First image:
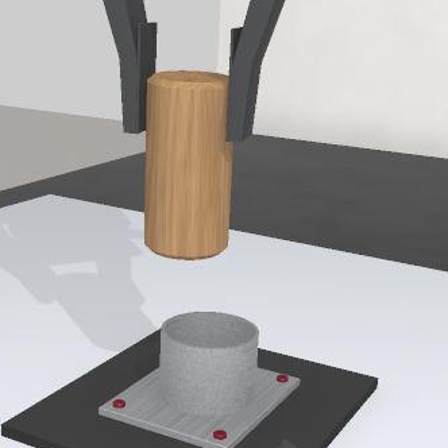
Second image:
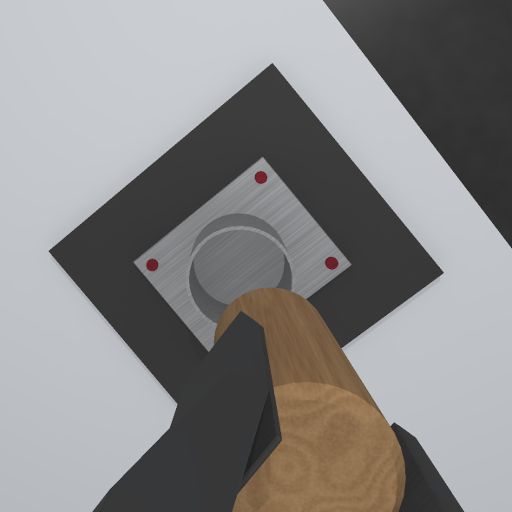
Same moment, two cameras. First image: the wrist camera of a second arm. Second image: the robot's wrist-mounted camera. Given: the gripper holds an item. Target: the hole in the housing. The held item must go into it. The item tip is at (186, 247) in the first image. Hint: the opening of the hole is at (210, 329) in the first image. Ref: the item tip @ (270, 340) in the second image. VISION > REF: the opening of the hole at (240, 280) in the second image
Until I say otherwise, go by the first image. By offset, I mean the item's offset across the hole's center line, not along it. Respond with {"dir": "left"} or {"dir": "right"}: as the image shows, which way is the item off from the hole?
{"dir": "left"}

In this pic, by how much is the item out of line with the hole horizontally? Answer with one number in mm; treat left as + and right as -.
+10.3 mm

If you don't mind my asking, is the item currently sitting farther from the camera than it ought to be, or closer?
farther

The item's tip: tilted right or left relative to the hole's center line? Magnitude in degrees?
0°

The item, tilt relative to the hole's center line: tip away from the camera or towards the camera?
Away

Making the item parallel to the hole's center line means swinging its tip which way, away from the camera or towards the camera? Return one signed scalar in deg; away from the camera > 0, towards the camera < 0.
-3
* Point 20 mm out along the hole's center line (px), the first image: (212, 279)
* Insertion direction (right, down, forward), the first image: [-0.04, 0.96, 0.28]
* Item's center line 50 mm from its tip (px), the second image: (296, 436)
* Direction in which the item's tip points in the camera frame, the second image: [0.06, -0.06, 1.00]
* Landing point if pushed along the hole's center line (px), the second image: (262, 304)
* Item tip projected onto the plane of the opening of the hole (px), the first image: (183, 323)

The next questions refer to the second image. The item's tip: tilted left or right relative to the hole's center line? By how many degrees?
Left, 1°

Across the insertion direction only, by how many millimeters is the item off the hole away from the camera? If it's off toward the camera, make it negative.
+9.4 mm

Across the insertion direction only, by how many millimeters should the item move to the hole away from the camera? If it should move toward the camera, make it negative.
-9.4 mm
